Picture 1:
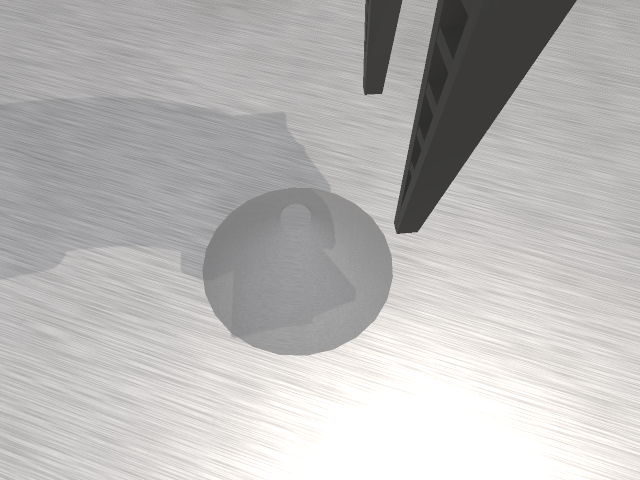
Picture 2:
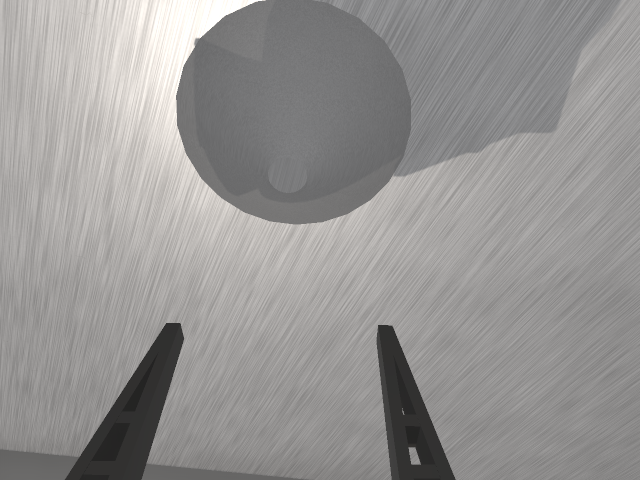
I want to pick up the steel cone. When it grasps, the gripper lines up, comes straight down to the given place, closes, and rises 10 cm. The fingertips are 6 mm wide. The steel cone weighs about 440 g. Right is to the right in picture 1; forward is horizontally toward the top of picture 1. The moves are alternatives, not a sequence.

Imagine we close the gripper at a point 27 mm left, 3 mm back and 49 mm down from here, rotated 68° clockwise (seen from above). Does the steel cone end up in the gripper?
No.

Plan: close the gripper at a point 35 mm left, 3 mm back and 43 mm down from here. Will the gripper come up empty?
Yes

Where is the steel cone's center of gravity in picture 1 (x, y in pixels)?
[297, 251]
